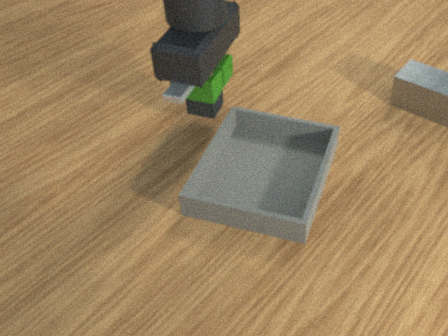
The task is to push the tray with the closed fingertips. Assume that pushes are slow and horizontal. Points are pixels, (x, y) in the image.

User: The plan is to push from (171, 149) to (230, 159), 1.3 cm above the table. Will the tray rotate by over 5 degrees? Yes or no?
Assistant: No

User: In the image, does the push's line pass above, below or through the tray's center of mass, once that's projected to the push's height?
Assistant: Through it

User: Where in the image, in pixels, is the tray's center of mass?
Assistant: (265, 172)
